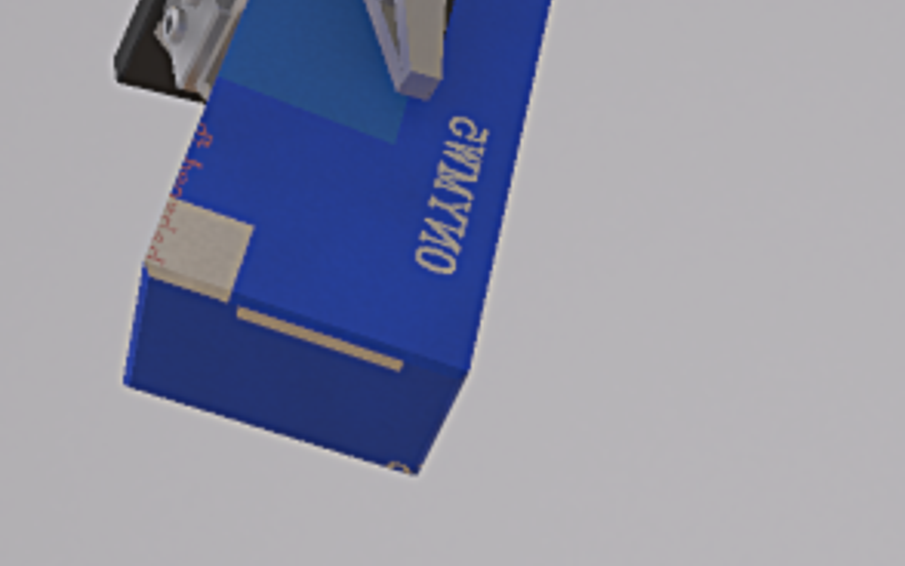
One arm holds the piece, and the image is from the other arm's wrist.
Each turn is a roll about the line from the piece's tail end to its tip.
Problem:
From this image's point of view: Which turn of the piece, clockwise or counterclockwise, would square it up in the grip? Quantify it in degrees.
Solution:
clockwise, 10.5°
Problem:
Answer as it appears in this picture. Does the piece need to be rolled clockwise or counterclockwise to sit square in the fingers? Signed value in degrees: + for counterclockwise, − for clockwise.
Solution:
-10.5
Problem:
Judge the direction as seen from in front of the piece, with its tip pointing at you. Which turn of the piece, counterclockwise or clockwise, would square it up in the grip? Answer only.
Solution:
clockwise
